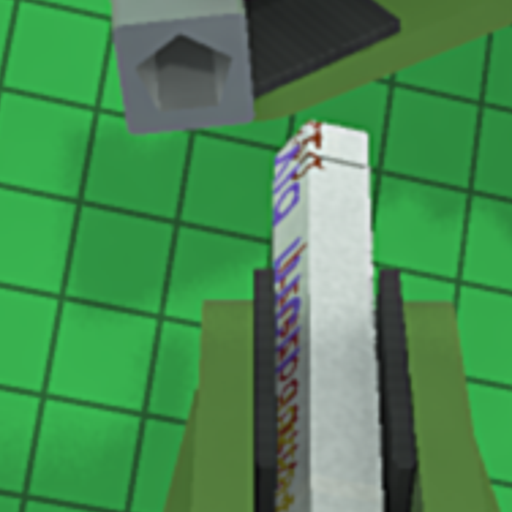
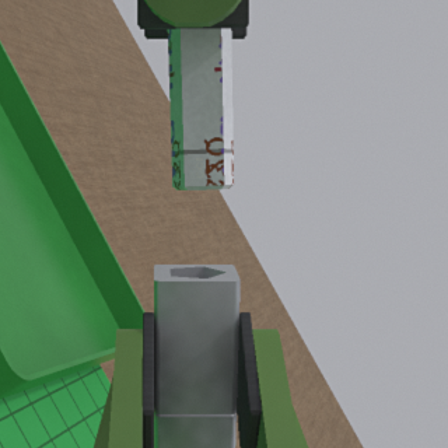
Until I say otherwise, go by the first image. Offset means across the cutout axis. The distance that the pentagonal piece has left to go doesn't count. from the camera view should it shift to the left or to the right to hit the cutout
to the left

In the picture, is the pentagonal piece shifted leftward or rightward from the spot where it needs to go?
It's shifted rightward.

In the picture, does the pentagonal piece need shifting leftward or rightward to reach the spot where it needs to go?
It needs shifting leftward.

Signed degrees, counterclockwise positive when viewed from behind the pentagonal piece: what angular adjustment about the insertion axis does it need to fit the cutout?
-17

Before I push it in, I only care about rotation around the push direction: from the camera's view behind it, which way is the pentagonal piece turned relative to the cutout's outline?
Counterclockwise

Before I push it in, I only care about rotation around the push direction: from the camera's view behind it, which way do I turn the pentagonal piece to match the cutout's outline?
Clockwise

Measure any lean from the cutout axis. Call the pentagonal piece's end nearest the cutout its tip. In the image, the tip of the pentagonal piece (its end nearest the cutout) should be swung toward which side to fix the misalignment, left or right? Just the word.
left

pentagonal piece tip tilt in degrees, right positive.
6

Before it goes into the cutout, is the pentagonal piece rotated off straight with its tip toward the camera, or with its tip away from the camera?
It's rotated with its tip toward the camera.

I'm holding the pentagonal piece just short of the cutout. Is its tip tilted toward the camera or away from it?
Toward the camera.
